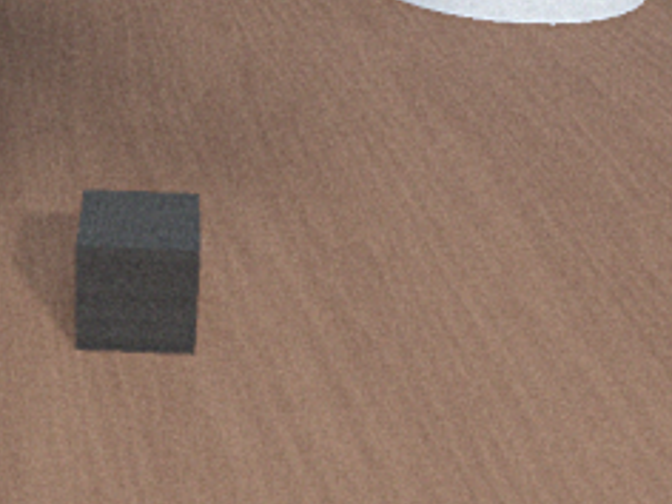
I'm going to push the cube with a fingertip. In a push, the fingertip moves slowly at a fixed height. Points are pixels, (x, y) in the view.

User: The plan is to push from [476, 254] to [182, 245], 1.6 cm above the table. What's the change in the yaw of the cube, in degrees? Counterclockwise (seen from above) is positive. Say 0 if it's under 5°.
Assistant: 0
